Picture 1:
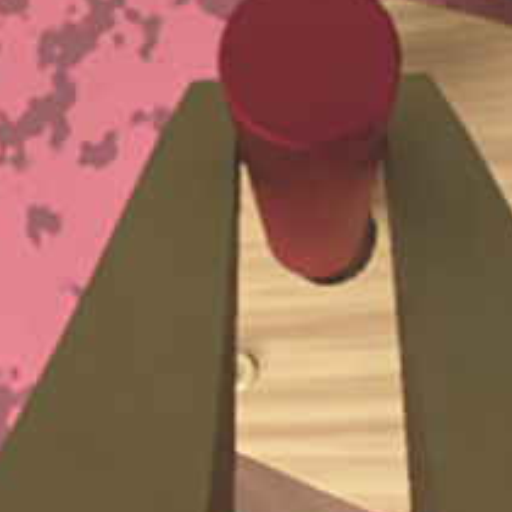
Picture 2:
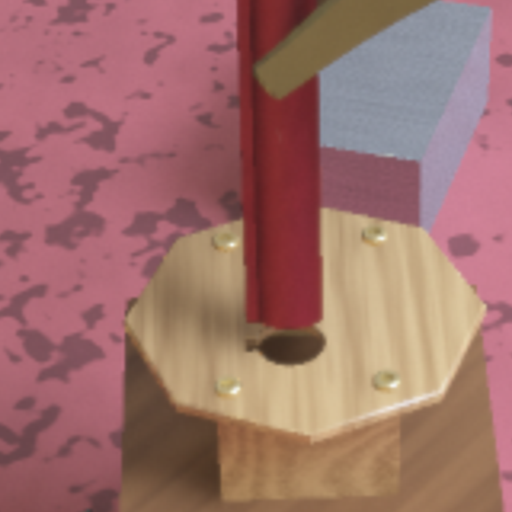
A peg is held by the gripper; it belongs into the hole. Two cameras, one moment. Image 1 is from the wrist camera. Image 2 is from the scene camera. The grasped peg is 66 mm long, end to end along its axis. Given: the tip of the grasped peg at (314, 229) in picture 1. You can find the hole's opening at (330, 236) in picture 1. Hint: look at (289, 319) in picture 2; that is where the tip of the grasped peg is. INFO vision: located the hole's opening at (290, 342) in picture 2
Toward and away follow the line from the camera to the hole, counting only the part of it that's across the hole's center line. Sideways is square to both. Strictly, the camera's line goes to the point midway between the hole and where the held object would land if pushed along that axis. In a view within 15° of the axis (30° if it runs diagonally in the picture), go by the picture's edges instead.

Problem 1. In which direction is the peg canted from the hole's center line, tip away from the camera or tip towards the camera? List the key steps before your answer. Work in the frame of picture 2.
If it were straight, the peg would be seen about 50° from end-on
It's seen about 71° from end-on
Its tail end leans 71 - 50 = 21° away from the camera, so its tip points towards the camera
Final answer: Towards
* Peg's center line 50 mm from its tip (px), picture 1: (311, 122)
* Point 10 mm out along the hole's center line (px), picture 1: (297, 223)
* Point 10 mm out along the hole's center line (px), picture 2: (289, 297)
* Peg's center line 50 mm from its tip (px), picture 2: (283, 27)
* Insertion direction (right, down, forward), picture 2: [0.07, 0.72, 0.69]
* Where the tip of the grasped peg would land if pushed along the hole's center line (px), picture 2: (290, 342)
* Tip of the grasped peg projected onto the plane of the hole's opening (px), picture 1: (330, 236)
